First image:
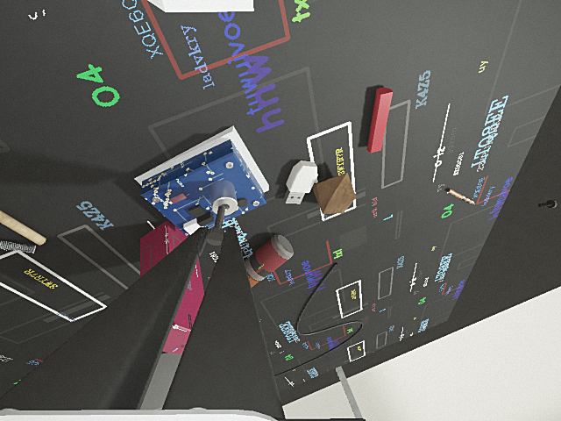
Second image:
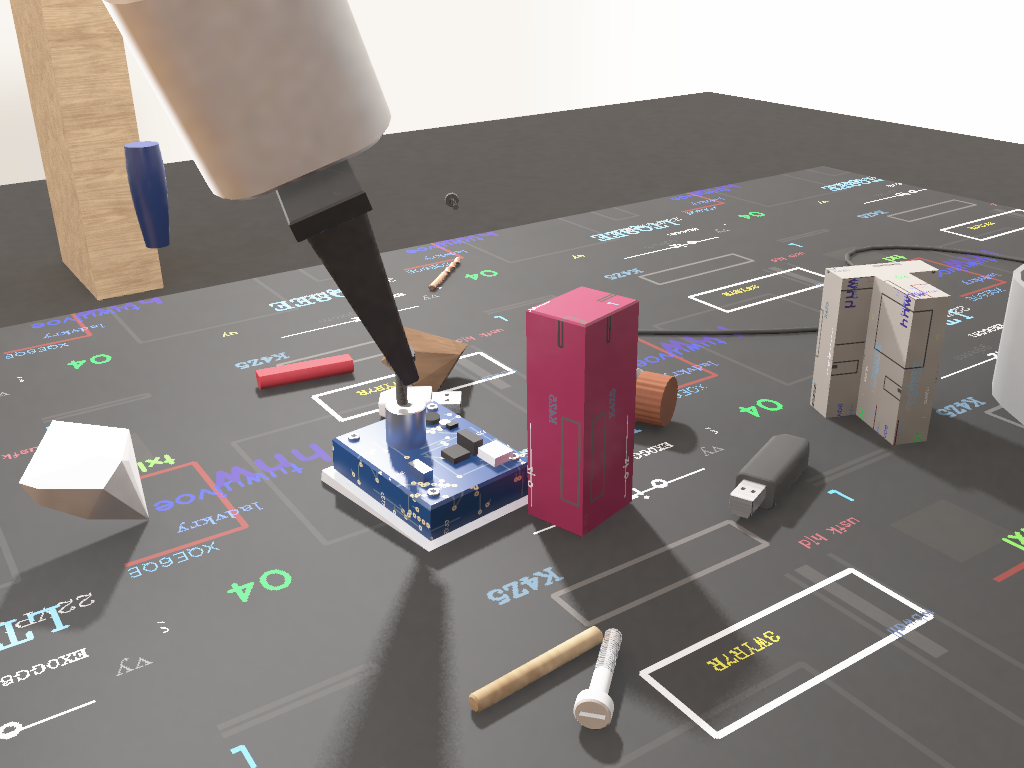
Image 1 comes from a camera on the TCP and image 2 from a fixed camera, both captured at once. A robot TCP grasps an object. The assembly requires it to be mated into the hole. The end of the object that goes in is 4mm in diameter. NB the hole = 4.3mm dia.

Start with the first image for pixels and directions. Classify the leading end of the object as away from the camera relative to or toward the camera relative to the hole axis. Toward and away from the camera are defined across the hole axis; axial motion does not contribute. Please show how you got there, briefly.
The first image: tip at (222, 207), hole at (224, 207)
The second image: tip at (402, 402), hole at (405, 404)
Let g be the gap along the axis, d the offset away from the first image's camera, and s the offset to the right in the first image
s ≈ -1.5 mm
In the first image it looks 0.1 mm out along the axis: 0.72 g + 0.69 d = 0.1
In the second image it looks -1.2 mm across the axis (right is positive): 0.97 d - 0.24 s = -1.2
Solving: g = 1.7 mm, d = -1.6 mm
Answer: Toward

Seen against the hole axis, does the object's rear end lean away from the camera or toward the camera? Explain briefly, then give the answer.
Tip at (222, 207)
20 mm back along its center line: (216, 236)
If it were straight, that would be at (226, 237)
The difference has a component of 1.8 px toward the camera
At about 1.3 px/mm, that's 1.8 / 1.3 = 1.4 mm
Its rear end leans asin(1.4 / 20) = 4° that way, so its tip points away from the camera
Answer: Toward

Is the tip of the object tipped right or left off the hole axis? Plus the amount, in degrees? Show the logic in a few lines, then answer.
Tip at (222, 207)
20 mm back along its center line: (216, 236)
If it were straight, that would be at (226, 237)
The difference has a component of 9.9 px left
At about 2.11 px/mm, that's 9.9 / 2.11 = 4.7 mm
Its rear end leans asin(4.7 / 20) = 14° that way, so its tip points right
Answer: Right, 14°
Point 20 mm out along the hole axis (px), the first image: (229, 235)
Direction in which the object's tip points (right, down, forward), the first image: [0.00, -0.67, 0.74]
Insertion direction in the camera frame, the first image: [-0.24, -0.70, 0.67]
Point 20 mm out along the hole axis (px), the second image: (404, 351)
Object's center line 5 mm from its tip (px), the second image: (401, 391)
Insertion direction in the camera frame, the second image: [-0.03, 0.89, 0.46]
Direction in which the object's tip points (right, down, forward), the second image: [-0.05, 0.75, 0.66]
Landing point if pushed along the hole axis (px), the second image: (402, 406)
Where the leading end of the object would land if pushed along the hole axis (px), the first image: (221, 205)
